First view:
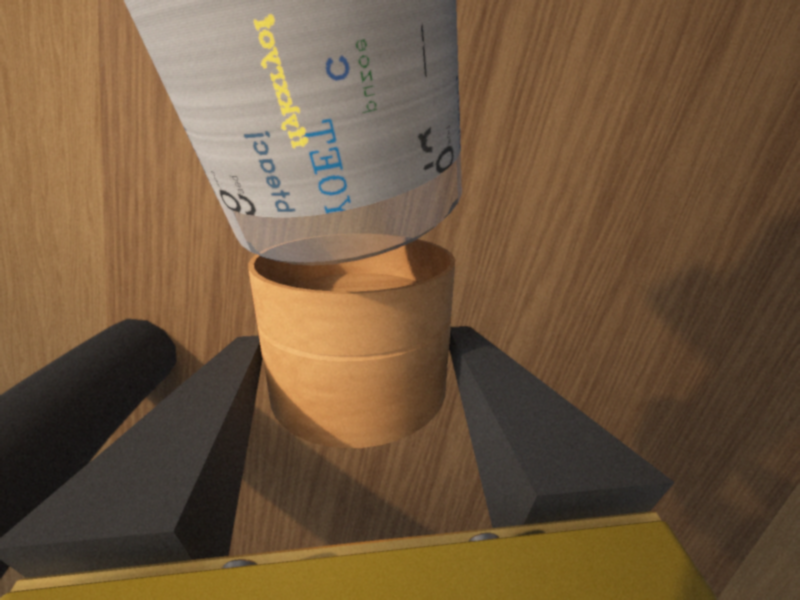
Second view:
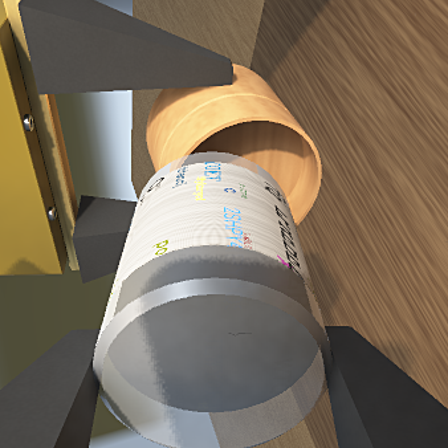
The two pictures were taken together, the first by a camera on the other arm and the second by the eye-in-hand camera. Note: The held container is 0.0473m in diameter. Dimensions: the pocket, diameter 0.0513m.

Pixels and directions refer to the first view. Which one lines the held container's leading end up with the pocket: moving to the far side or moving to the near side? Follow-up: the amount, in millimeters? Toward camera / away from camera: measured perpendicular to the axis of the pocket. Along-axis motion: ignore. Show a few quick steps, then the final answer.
The first view: leading end at [350, 207], pocket at [354, 256]
The second view: leading end at [214, 225], pocket at [248, 192]
Let g be the gap along the axis, d the offset away from the first view's camera, and s the offset to the right in the first view
s ≈ -0.6 mm
In the first view it looks 10.3 mm out along the axis: 0.96 g + 0.28 d = 10.3
In the second view it looks -13.7 mm across the axis (right is positive): 0.89 d - 0.46 s = -13.7
Solving: g = 15.3 mm, d = -15.7 mm
Answer: 15.7 mm to the far side

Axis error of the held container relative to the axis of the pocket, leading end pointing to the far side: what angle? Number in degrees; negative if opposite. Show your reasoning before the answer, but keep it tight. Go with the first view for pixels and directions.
If it were straight, the held container would be seen about 81° from end-on
It's seen about 66° from end-on
Its back end leans 81 - 66 = 15° to the near side, so its leading end points to the far side
Answer: 15

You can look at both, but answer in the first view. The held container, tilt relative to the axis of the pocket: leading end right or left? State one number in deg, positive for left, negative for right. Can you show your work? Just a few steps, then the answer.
Leading end at [350, 207]
30 mm back along its center line: [309, 36]
If it were straight, that would be at [343, 38]
The difference has a component of 31.7 px left
At about 5.9 px/mm, that's 31.7 / 5.9 = 5.4 mm
Its back end leans asin(5.4 / 30) = 10° that way, so its leading end points right
Answer: -10
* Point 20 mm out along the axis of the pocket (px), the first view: [351, 178]
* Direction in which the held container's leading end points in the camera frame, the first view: [0.14, 0.76, 0.63]
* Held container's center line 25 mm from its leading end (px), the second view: [214, 268]
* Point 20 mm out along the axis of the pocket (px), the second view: [267, 228]
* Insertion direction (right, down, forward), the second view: [-0.33, -0.70, 0.64]
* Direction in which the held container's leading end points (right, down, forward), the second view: [-0.09, -0.58, 0.81]
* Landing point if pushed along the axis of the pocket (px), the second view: [202, 196]
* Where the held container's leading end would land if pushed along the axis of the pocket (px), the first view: [353, 275]

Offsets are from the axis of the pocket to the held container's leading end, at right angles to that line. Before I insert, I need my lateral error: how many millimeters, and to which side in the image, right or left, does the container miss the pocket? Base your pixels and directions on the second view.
14.2 mm, left

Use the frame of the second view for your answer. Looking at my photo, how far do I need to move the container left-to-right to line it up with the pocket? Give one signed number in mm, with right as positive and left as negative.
+14.2 mm
